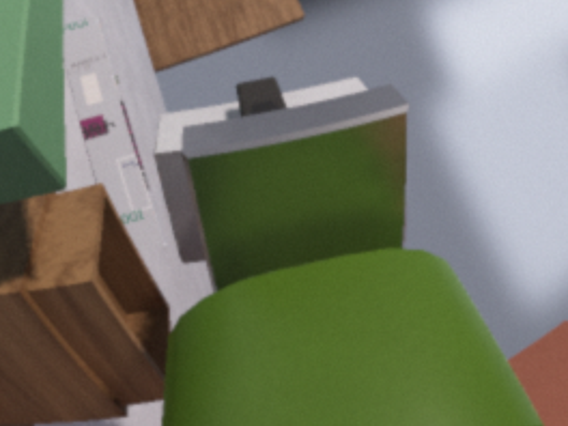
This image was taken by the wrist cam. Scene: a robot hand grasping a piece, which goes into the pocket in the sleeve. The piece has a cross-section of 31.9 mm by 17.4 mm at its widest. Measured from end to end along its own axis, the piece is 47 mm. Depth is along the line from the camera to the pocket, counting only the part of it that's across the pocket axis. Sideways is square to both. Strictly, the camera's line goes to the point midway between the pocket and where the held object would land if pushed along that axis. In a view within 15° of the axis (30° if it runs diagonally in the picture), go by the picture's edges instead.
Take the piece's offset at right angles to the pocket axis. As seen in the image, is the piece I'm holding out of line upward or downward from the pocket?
upward
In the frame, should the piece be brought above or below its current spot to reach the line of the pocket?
Below
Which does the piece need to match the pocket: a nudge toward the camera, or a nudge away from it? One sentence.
It needs a nudge toward the camera.
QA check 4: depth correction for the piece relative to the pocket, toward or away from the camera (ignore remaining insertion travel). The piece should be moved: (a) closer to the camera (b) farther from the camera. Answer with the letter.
a
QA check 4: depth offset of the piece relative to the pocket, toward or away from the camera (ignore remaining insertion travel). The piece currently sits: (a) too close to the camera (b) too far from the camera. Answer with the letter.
b
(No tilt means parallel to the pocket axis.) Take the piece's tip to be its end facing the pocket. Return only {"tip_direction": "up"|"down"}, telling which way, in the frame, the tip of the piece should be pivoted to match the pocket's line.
{"tip_direction": "down"}
